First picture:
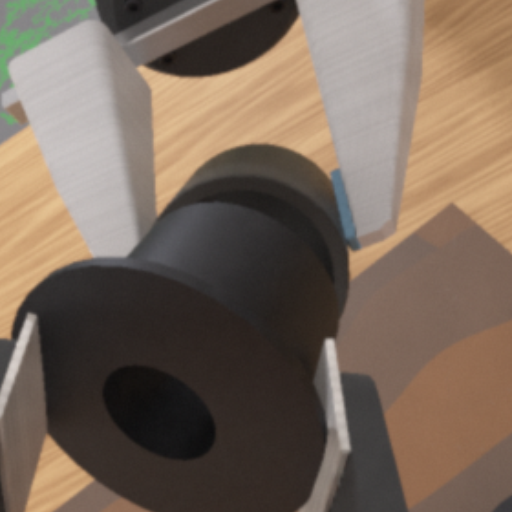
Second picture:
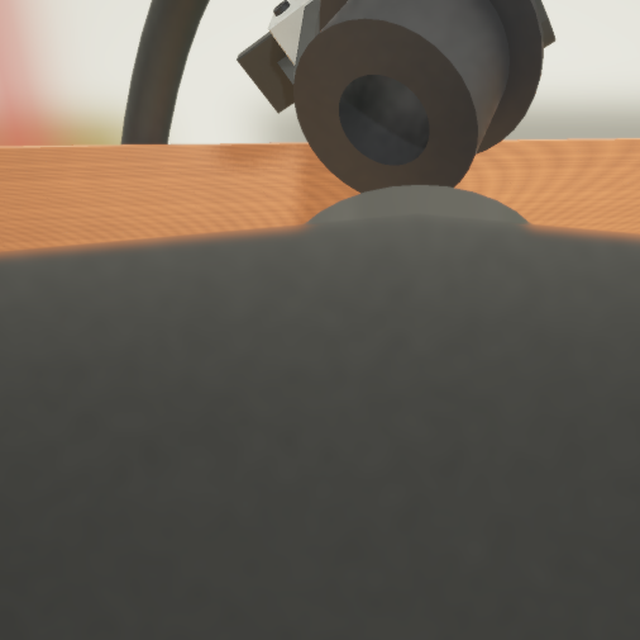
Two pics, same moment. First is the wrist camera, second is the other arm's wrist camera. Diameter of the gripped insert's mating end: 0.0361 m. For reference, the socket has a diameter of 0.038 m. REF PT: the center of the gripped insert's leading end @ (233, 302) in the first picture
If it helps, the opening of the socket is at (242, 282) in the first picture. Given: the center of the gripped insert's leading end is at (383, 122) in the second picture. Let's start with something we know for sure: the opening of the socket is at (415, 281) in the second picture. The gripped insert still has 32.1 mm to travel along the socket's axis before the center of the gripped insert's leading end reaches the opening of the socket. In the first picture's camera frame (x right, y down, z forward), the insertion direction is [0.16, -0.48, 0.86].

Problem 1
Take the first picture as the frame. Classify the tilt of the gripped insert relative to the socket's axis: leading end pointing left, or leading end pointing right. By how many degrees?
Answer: right, 10.1°

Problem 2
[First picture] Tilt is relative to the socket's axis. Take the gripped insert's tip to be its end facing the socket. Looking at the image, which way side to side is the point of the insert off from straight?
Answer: Right

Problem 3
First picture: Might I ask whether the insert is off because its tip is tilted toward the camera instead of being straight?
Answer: Yes

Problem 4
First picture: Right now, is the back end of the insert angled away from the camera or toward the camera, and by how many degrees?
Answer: Away from the camera, 18.8 degrees

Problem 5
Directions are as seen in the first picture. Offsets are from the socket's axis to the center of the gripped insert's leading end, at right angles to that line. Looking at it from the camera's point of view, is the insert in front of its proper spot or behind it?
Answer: front

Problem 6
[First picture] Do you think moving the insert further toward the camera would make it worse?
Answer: Yes
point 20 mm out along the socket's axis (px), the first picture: (230, 317)
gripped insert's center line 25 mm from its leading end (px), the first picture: (169, 398)
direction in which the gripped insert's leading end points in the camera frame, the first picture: [0.41, -0.65, 0.64]
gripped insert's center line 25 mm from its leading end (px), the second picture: (424, 59)
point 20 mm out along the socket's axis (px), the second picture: (412, 194)
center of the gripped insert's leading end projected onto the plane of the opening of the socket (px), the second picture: (384, 258)
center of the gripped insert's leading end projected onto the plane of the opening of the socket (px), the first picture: (253, 246)

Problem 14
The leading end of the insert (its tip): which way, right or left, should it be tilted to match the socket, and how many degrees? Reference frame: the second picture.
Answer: Right, 19.8°

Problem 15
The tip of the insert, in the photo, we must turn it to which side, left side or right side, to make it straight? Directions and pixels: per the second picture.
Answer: right
